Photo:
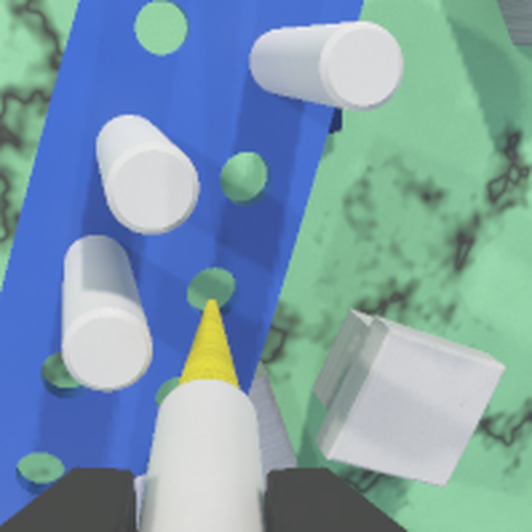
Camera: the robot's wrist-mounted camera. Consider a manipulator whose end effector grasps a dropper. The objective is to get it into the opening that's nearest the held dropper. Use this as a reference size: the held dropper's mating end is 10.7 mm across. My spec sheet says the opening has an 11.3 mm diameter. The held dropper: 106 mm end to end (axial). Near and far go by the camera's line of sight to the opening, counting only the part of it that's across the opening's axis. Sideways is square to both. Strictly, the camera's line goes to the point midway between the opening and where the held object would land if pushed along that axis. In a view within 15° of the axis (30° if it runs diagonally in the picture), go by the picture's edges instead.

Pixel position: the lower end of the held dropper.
(211, 304)
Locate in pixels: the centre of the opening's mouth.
(213, 293)
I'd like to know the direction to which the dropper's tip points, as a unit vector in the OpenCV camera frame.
[0.02, -0.02, 1.00]
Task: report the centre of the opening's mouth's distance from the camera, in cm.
17.7 cm
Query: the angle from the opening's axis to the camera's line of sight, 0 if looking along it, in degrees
19.4°
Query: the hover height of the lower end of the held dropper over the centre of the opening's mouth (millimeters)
10.5 mm
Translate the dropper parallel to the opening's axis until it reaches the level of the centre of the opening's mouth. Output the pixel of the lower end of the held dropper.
(203, 289)
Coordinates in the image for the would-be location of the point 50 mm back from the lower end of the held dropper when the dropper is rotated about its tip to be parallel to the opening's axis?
(270, 407)
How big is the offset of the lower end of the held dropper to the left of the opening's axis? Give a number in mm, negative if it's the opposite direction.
1.4
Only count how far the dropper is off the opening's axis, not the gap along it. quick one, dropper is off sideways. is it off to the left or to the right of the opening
to the left
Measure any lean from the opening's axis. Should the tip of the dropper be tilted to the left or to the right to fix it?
The tip should be tilted to the left.
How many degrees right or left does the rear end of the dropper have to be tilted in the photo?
8.7° right.
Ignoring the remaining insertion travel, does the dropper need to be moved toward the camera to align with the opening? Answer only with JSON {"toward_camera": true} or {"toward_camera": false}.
{"toward_camera": false}
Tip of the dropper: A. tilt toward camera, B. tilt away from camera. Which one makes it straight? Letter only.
A
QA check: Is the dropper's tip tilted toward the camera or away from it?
The tip is tilted 5.4° away from the camera.
